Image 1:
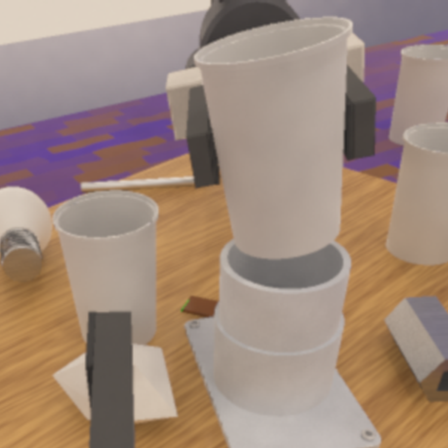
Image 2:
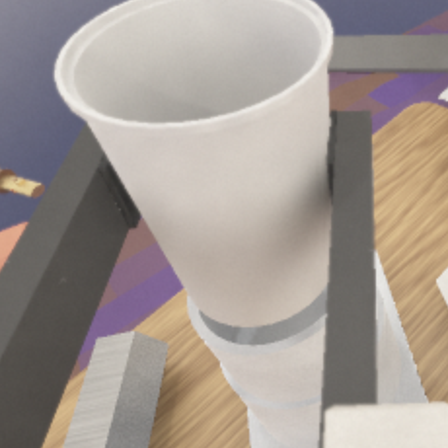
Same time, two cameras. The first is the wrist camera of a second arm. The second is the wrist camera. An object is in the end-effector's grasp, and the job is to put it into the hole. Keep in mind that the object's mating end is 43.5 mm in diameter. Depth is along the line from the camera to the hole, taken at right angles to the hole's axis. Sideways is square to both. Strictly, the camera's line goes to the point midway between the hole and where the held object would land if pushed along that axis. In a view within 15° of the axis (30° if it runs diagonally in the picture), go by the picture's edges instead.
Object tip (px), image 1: [285, 232]
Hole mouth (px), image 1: [284, 257]
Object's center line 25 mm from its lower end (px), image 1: [281, 175]
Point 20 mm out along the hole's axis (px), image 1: [289, 214]
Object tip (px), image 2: [261, 259]
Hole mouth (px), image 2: [273, 271]
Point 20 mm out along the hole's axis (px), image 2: [251, 230]
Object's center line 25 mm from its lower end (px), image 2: [245, 202]
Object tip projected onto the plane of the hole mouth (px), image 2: [272, 279]
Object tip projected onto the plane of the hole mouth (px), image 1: [283, 254]

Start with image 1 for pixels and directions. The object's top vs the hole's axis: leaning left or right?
Left

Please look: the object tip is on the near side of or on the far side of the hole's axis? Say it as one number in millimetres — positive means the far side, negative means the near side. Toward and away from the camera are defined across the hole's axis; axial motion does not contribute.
3

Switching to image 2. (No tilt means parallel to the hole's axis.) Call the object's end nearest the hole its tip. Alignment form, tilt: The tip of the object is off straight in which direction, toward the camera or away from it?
The tip is off straight by 6° away from the camera.

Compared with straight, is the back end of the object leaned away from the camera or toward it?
Toward the camera
